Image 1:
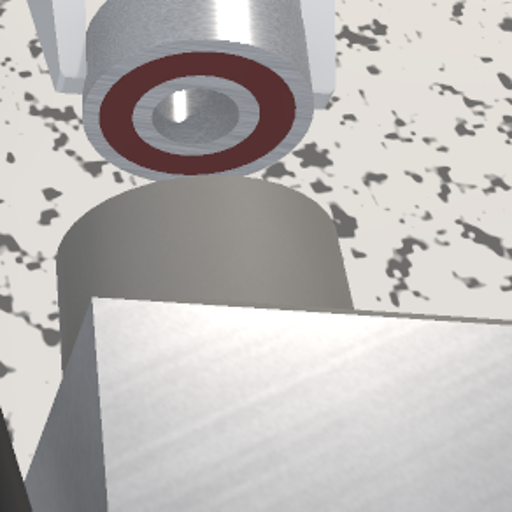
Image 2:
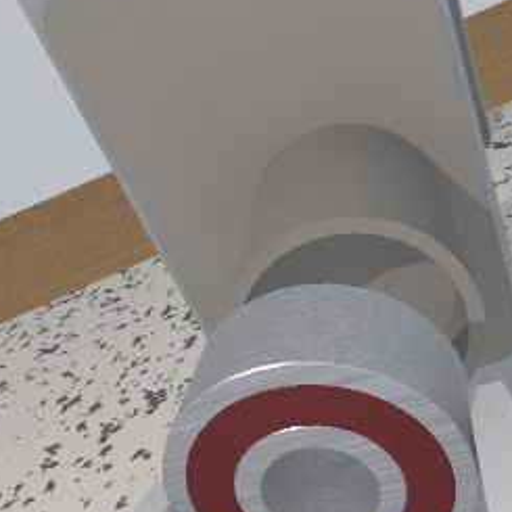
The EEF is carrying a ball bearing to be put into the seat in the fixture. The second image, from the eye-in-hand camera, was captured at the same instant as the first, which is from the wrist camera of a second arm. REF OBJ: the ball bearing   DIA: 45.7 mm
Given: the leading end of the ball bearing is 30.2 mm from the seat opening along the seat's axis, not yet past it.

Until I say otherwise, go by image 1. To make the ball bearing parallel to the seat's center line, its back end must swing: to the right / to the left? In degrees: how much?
left, 4.3°
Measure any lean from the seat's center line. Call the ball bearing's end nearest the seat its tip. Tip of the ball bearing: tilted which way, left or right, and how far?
4.3° to the left
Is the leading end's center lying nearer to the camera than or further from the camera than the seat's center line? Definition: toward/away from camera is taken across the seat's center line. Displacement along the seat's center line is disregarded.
nearer
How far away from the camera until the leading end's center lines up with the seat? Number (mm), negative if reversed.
6.2
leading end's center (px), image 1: (195, 117)
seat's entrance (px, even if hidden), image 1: (193, 257)
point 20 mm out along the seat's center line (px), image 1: (182, 177)
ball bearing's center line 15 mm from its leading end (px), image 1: (192, 63)
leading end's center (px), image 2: (332, 405)
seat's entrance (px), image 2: (355, 340)
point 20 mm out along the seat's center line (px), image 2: (356, 398)
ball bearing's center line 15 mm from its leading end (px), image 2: (323, 467)
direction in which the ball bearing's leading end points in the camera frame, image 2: [0.05, -0.60, 0.80]
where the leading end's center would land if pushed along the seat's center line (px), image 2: (333, 313)
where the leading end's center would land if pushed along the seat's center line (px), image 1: (213, 237)
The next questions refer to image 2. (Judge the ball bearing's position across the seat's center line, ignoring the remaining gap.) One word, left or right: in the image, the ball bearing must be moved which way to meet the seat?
right
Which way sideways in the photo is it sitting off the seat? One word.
left
